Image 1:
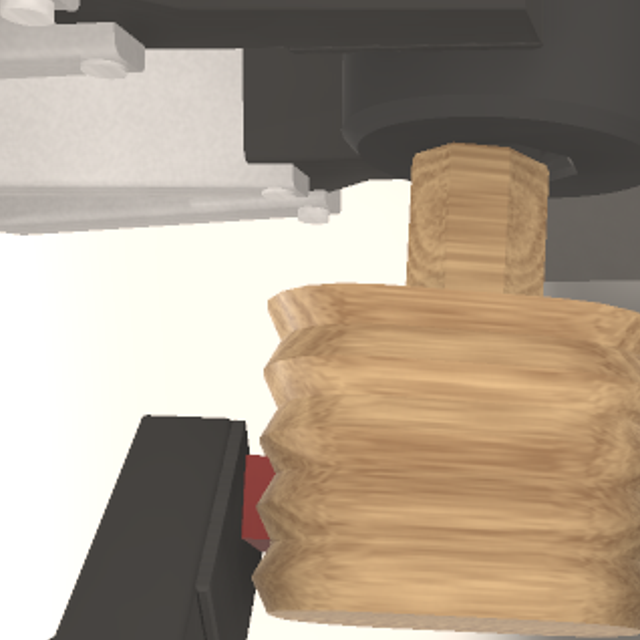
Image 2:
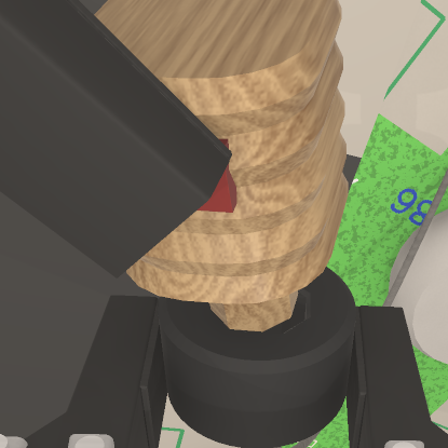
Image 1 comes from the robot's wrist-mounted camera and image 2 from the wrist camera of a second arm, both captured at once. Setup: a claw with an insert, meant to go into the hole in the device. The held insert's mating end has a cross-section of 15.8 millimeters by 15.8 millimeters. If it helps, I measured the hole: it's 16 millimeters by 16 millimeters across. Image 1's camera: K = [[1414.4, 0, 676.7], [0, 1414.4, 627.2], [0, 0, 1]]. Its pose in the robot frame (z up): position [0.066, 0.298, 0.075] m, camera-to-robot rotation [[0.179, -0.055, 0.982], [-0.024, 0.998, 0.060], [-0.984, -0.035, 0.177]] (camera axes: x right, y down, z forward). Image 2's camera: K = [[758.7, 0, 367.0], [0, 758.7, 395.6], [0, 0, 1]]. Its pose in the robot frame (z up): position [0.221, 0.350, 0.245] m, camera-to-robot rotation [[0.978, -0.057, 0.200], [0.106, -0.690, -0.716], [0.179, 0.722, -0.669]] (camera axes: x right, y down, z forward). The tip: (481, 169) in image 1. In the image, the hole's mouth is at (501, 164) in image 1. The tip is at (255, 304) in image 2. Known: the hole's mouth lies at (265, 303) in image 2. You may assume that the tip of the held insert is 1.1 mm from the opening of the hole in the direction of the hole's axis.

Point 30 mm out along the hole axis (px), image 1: (495, 416)
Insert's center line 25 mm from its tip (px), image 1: (471, 377)
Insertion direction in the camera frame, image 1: [0.03, -1.00, -0.06]
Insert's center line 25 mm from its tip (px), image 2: (237, 191)
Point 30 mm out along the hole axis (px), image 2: (267, 165)
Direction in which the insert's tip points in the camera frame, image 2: [0.01, 0.68, 0.73]
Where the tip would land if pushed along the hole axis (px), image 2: (255, 309)
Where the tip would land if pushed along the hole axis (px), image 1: (481, 159)
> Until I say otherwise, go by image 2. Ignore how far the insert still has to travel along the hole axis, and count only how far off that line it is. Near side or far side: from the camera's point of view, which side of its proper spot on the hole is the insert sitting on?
Near side
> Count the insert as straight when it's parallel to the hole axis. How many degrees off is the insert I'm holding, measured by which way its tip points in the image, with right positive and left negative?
7°
